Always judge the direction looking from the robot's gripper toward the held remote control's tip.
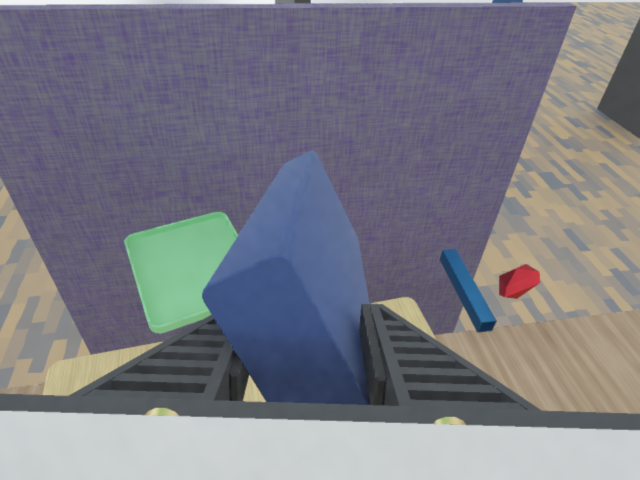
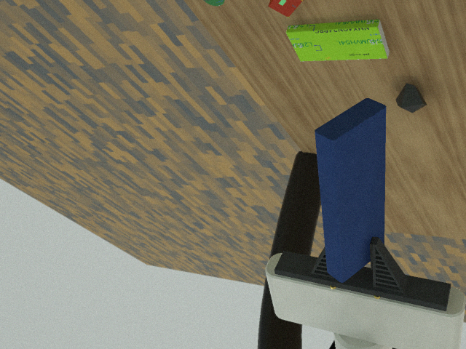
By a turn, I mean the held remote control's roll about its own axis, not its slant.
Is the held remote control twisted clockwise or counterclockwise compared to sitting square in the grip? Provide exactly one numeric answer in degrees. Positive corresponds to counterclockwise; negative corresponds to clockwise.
28

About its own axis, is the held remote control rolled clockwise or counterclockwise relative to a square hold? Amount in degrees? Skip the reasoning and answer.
counterclockwise, 28°
